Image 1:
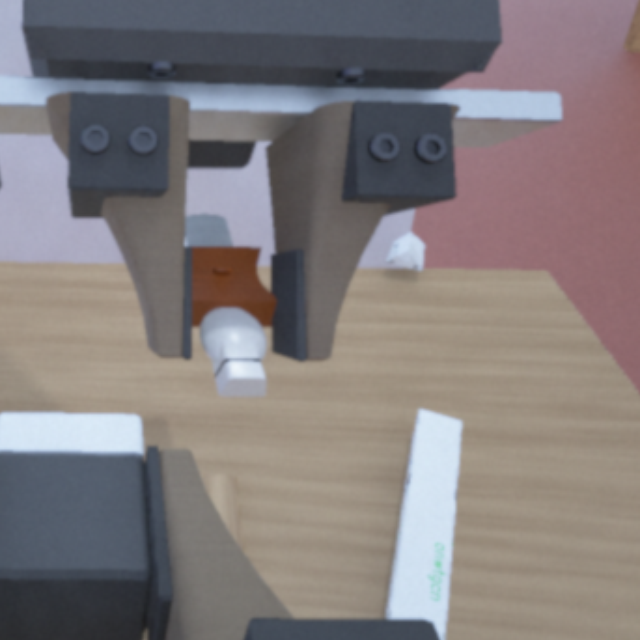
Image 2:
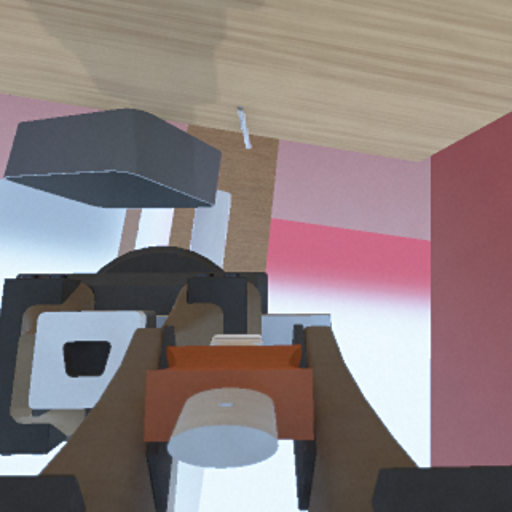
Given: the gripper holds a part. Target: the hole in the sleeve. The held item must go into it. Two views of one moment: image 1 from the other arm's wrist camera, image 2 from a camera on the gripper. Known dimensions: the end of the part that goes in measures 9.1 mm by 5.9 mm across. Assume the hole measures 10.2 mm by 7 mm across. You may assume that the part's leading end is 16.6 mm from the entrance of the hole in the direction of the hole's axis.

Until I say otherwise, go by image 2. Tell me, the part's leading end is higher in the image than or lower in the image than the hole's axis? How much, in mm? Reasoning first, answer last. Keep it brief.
Tip at (237, 350), hole at (86, 358)
Gap along the axis ≈ 16.6 mm
Pushed straight in, it lands at (237, 344)
Its miss has a component of 13.8 px toward the top of the picture
Scale that way ≈ 5.1 px/mm
Offset = 13.8 / 5.1 = 2.7 mm
Final answer: Higher, 2.7 mm

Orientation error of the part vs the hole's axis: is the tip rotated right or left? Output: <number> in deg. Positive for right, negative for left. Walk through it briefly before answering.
Tip at (237, 350)
30 mm back along its center line: (230, 394)
If it were straight, that would be at (235, 369)
The difference has a component of 4.4 px left
At about 7.52 px/mm, that's 4.4 / 7.52 = 0.6 mm
Its tail end leans asin(0.6 / 30) = 1° that way, so its tip points right
Final answer: +1

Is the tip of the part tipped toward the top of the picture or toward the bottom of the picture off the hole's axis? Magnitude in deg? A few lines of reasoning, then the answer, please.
Tip at (237, 350)
30 mm back along its center line: (230, 394)
If it were straight, that would be at (235, 369)
The difference has a component of 25.8 px toward the bottom of the picture
At about 8.28 px/mm, that's 25.8 / 8.28 = 3.1 mm
Its tail end leans asin(3.1 / 30) = 6° that way, so its tip points toward the top of the picture
Final answer: Up, 6°
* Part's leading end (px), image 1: (244, 387)
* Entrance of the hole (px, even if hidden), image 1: (68, 453)
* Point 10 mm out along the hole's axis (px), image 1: (70, 403)
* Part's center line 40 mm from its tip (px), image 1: (209, 243)
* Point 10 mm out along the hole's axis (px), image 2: (72, 363)
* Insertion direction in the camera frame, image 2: [-0.04, 0.32, 0.95]
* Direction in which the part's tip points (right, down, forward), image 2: [-0.02, 0.22, 0.98]
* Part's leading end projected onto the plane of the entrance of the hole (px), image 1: (265, 465)

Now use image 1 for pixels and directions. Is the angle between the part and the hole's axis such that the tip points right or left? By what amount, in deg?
0°
